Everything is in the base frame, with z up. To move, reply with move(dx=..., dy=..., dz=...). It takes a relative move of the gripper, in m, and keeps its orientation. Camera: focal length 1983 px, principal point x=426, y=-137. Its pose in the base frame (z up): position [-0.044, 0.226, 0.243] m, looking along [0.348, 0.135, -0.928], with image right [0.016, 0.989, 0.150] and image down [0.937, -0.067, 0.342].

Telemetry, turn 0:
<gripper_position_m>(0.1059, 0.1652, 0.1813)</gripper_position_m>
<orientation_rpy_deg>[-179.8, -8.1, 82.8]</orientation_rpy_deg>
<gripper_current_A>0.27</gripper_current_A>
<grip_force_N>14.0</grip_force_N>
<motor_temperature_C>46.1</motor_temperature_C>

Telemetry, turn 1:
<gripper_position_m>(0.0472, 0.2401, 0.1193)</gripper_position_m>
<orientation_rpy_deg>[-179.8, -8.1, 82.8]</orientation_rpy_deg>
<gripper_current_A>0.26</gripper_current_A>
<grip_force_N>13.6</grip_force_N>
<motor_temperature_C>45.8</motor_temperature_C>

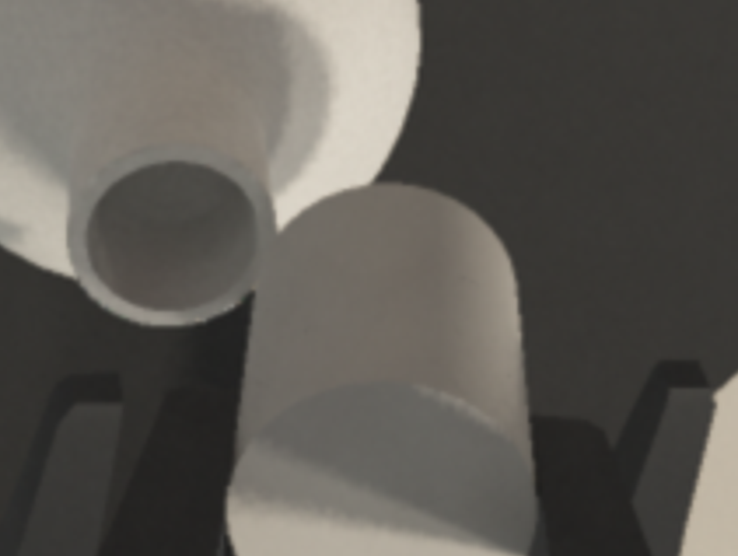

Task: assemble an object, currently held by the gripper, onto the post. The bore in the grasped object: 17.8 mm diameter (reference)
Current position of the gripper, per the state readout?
(0.0472, 0.2401, 0.1193)
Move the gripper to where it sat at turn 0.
move(dx=0.0587, dy=-0.0749, dz=0.0620)
